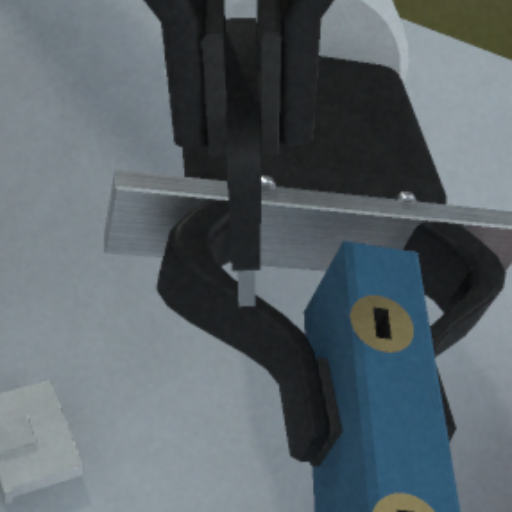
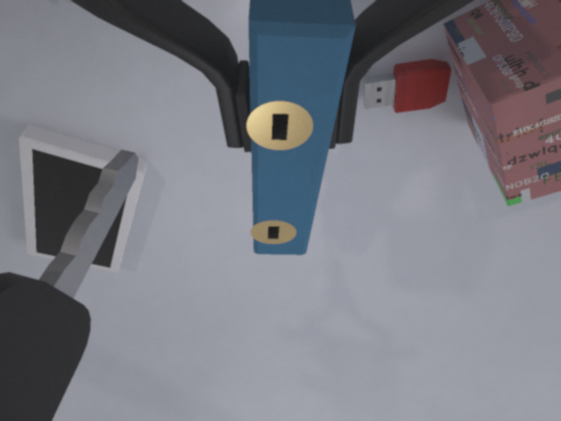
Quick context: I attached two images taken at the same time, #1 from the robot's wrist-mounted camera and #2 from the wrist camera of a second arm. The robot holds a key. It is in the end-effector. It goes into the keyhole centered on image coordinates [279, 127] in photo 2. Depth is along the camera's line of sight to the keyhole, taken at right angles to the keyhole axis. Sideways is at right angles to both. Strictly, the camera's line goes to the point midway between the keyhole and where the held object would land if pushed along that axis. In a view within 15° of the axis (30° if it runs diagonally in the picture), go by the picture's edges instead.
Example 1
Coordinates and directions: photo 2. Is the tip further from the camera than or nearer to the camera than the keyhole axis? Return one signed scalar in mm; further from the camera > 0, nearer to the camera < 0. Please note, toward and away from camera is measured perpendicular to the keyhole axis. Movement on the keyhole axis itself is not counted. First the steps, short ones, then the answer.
Photo 2: tip at [130, 154], keyhole at [279, 127]
Photo 1: tip at [246, 298], keyhole at [382, 323]
Let g be the gap along the axis, d the offset away from photo 2's camera, and s the offset to the right in photo 2
s ≈ -26.2 mm
In photo 2 it looks 4.6 mm out along the axis: 0.7 g + 0.7 d + 0.18 s = 4.6
In photo 1 it looks -9.7 mm out along the axis: 0.65 g - 0.7 d + 0.29 s = -9.7
Solving: g = 5.3 mm, d = 8.0 mm
Answer: 8.0
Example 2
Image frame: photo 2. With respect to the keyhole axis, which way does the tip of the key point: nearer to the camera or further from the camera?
Nearer
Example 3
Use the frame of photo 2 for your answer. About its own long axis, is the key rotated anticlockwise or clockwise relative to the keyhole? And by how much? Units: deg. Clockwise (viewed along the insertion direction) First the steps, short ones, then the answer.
Across its tip, its midline runs from [123, 152] to [136, 155]
Matched to the keyhole, that would run from [123, 152] to [137, 155]
So it's rolled about 2° anticlockwise
Answer: Anticlockwise, 2°
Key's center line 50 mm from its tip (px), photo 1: [242, 93]
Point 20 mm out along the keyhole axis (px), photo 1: [427, 259]
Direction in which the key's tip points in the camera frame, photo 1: [0.03, 0.51, 0.86]
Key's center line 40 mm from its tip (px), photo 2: [3, 385]
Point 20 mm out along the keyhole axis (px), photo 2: [280, 216]
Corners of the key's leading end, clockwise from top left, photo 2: [121, 149], [135, 152], [138, 158], [125, 155]
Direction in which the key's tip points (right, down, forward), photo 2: [0.25, -0.85, 0.46]
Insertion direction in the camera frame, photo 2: [-0.01, -0.83, 0.56]
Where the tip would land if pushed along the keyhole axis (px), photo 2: [136, 132]
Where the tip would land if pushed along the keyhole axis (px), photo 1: [239, 315]
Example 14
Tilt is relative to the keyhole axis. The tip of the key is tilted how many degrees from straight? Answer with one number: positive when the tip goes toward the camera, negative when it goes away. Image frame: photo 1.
-12°
